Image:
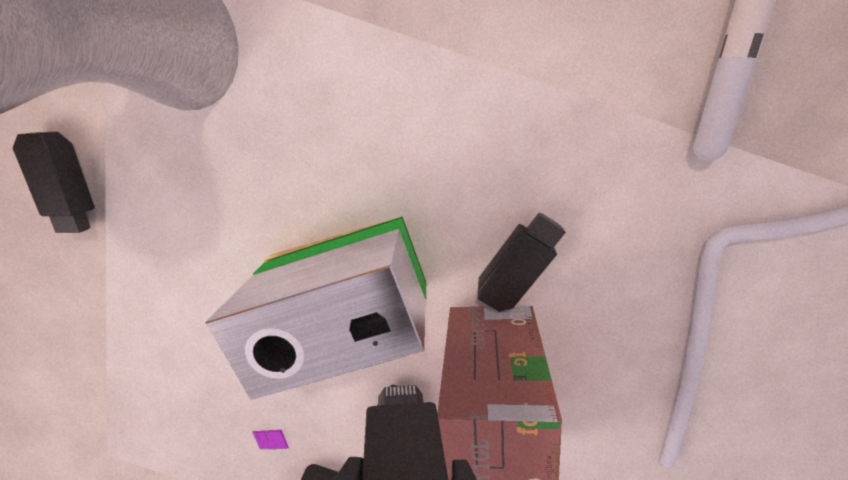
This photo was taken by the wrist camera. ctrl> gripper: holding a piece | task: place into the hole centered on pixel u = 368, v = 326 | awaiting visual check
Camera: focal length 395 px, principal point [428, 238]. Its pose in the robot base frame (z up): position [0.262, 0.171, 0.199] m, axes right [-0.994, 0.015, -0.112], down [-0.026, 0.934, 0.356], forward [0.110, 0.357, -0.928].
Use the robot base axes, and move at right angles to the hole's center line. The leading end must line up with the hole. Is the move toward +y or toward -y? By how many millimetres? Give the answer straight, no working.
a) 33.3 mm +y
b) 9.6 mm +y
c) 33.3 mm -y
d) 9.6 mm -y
d

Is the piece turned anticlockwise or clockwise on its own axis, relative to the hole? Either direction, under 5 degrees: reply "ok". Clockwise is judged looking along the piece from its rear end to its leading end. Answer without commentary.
Clockwise

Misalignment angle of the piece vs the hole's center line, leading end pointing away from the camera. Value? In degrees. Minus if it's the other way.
0

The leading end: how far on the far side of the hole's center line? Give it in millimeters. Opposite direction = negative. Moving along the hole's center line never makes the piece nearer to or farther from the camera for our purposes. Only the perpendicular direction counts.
6.9

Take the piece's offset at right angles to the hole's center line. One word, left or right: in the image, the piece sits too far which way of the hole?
right

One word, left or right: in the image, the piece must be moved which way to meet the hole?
left

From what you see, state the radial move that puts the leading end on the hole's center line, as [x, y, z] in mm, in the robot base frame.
[12.7, -9.6, 1.1]

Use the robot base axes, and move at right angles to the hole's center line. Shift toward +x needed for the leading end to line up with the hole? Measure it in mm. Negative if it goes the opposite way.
12.7

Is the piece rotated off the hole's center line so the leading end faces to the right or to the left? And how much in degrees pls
Left, 6 degrees

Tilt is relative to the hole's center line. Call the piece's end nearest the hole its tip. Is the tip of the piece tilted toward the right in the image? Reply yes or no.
no

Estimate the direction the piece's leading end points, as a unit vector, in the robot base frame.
[0.21, 0.02, -0.98]
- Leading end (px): [400, 396]
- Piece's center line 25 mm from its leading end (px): [404, 469]
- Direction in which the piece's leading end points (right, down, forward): [-0.10, -0.34, 0.94]
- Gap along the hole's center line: 24.9 mm
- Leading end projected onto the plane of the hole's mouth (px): [404, 349]
